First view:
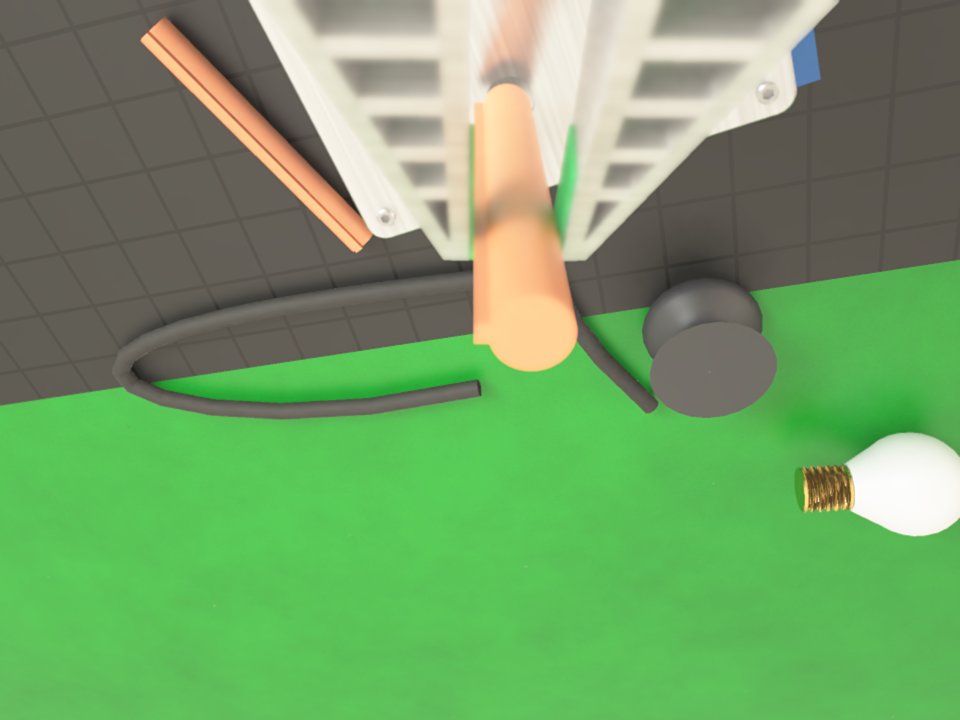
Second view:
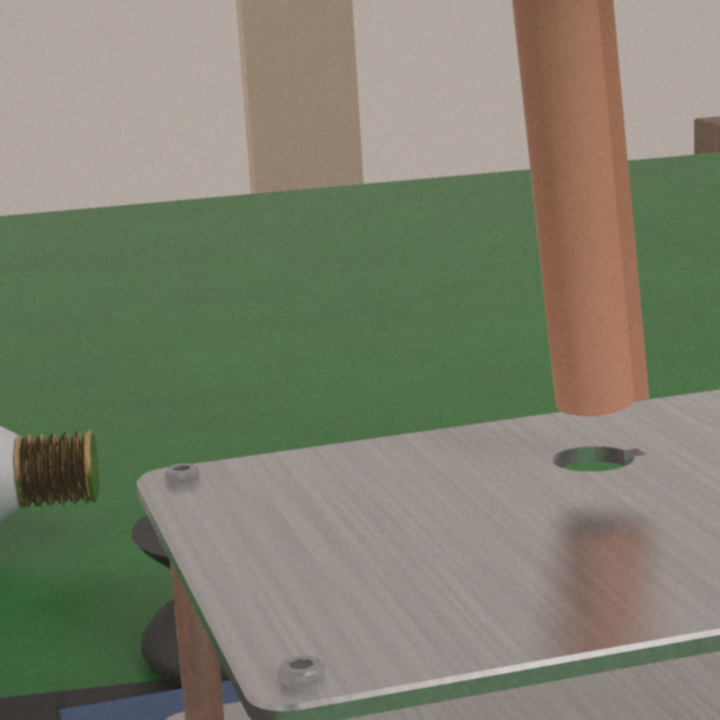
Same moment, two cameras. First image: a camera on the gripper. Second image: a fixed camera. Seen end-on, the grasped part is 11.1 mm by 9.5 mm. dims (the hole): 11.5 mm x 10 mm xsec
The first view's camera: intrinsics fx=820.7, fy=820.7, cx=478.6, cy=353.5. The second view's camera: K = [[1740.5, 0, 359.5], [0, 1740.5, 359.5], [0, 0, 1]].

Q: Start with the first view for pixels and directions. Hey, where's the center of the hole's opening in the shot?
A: (510, 101)
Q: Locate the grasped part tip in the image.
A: (506, 109)
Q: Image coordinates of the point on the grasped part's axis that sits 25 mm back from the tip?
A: (511, 152)
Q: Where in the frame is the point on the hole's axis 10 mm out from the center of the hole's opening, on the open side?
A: (508, 120)
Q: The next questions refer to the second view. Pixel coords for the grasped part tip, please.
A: (595, 401)
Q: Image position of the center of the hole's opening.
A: (592, 458)
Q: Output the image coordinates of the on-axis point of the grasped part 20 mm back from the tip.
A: (579, 241)
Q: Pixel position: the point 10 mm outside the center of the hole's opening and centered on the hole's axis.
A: (590, 379)
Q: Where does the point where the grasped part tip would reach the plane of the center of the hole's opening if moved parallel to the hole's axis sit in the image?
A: (597, 462)
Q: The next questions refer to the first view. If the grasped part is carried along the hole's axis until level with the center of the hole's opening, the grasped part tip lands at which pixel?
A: (508, 94)
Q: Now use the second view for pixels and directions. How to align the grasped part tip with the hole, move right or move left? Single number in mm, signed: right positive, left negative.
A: -0.5
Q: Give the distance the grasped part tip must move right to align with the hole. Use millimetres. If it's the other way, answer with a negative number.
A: -0.5
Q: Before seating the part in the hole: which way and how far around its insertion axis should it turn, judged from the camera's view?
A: counterclockwise 22°
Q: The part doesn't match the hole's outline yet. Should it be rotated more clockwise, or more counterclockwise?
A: It should be rotated more counterclockwise.
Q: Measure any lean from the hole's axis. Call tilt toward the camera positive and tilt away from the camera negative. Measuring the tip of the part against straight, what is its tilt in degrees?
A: -5°
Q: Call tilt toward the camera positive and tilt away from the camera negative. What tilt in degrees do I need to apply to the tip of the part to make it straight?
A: +5°
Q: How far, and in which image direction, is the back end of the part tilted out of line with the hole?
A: 4° to the left
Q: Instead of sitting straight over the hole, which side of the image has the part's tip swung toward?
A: Right
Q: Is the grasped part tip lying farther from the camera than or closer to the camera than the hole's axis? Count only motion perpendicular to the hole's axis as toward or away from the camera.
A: closer
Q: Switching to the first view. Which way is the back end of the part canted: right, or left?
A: It's canted right.
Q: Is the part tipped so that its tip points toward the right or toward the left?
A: Its tip points toward the left.
